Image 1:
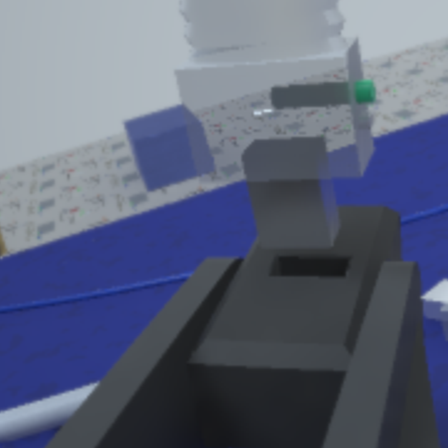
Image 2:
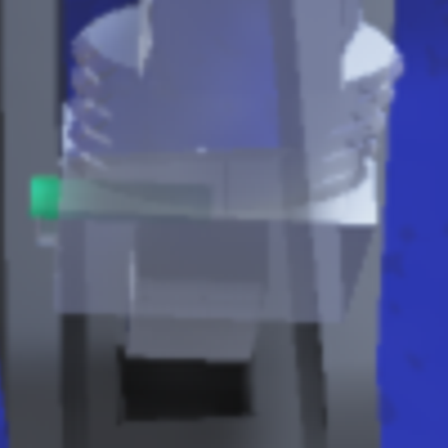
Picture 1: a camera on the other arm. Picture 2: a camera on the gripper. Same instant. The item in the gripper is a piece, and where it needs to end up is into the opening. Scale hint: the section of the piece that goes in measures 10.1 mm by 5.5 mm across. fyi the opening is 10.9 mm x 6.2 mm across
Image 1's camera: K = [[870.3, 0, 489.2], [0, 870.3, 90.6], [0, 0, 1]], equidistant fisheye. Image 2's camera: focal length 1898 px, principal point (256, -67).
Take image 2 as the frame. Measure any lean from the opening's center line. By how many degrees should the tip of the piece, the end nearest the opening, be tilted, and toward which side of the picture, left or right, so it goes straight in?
4.2° to the right
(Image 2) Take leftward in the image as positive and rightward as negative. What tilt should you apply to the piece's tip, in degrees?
-4.2°
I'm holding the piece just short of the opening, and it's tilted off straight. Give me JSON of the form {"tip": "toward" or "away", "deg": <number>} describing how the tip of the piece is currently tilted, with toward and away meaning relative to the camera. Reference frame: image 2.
{"tip": "toward", "deg": 3.5}
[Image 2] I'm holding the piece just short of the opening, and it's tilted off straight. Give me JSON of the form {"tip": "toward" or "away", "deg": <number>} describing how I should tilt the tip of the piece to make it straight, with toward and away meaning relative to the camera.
{"tip": "away", "deg": 3.5}
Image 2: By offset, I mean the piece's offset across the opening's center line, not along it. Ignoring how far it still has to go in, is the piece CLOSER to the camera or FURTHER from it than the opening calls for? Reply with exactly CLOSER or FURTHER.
FURTHER
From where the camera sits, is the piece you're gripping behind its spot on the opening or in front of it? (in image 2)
Behind
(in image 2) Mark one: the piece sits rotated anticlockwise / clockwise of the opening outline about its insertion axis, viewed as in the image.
clockwise
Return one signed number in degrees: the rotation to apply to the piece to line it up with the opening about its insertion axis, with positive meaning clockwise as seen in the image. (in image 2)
-3.5
